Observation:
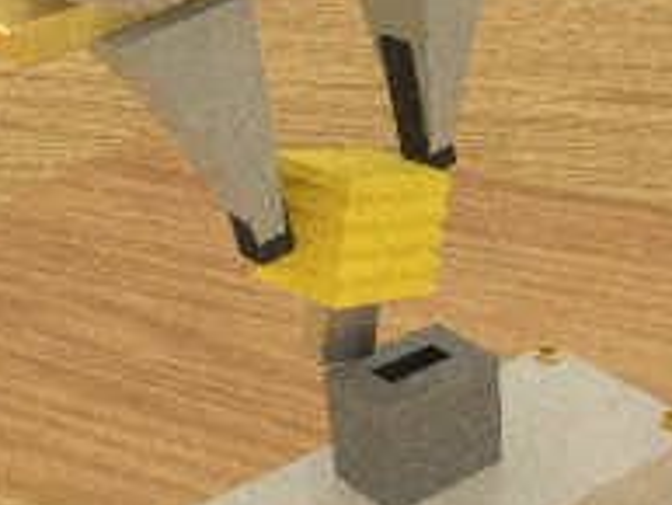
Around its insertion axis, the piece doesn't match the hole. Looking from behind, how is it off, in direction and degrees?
Counter-clockwise by 9°
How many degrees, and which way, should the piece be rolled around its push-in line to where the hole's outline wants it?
9° clockwise.
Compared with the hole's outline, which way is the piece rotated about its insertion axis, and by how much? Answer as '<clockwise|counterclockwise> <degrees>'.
counterclockwise 9
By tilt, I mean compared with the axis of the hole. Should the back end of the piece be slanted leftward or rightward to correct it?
It should be slanted leftward.
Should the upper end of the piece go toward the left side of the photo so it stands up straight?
Yes
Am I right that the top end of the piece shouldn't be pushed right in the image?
Yes
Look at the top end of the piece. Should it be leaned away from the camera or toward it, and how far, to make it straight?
Toward the camera, 11 degrees
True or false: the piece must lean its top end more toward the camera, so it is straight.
True
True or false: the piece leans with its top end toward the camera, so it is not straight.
False
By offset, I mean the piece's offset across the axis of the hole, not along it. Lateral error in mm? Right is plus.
-14.1 mm
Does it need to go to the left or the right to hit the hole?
right
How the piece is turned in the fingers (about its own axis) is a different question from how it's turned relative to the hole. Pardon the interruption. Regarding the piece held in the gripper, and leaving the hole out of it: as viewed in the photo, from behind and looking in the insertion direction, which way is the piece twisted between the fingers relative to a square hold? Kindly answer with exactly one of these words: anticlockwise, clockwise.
anticlockwise
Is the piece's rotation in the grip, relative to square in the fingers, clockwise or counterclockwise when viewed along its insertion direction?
Counterclockwise
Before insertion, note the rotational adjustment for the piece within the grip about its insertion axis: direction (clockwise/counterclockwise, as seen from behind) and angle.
Clockwise, 10°
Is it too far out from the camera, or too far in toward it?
Too far in toward the camera, 2.7 mm.
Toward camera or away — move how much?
2.7 mm away from the camera.
